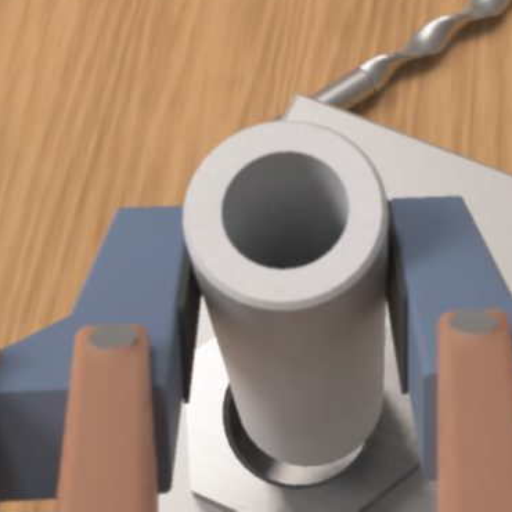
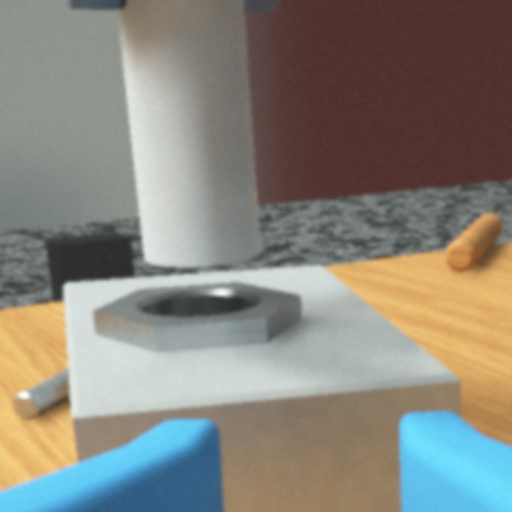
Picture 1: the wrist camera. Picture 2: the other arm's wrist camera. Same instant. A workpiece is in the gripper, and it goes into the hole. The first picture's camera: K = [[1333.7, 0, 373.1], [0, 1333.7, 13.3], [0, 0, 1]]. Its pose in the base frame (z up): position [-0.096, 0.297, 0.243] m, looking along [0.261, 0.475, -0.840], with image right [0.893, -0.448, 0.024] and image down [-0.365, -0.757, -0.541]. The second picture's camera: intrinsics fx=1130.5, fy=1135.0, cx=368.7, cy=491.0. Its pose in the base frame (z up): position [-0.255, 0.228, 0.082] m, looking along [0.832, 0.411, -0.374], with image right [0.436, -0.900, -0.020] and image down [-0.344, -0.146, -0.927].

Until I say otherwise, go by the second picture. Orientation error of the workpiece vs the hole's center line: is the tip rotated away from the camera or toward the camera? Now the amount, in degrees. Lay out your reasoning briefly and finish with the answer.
If it were straight, the workpiece would be seen about 80° from end-on
It's seen about 79° from end-on
Its upper end leans 80 - 79 = 1° toward the camera, so its tip points away from the camera
Final answer: away, 1°

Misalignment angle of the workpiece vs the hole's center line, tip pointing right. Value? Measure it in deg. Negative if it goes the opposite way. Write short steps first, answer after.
Tip at (203, 254)
30 mm back along its center line: (188, 88)
If it were straight, that would be at (190, 88)
The difference has a component of 2.5 px left
At about 5.55 px/mm, that's 2.5 / 5.55 = 0.5 mm
Its upper end leans asin(0.5 / 30) = 1° that way, so its tip points right
Final answer: 1

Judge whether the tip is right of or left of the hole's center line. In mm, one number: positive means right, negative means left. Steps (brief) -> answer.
Tip at (203, 254), hole at (199, 302)
Gap along the axis ≈ 9.0 mm
Pushed straight in, it lands at (206, 301)
Its miss has a component of 7.5 px right
Scale that way ≈ 5.18 px/mm
Offset = 7.5 / 5.18 = 1.4 mm
Final answer: 1.4

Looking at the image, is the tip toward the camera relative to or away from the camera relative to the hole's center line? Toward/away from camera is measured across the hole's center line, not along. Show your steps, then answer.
The second picture: tip at (203, 254), hole at (199, 302)
The first picture: tip at (310, 391), hole at (300, 409)
Let g be the gap along the axis, d the offset away from the second picture's camera, and s the offset to the right in the second picture
s ≈ 1.5 mm
In the second picture it looks 9.0 mm out along the axis: 0.98 g + 0.21 d = 9.0
In the first picture it looks 2.4 mm out along the axis: 0.28 g + 0.79 d - 0.55 s = 2.4
Solving: g = 9.0 mm, d = 0.9 mm
Final answer: away
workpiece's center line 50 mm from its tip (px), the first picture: (293, 267)
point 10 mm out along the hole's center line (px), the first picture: (298, 389)
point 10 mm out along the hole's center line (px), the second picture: (195, 250)
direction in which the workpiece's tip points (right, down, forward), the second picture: [0.03, 0.92, 0.40]
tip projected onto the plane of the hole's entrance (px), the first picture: (311, 408)
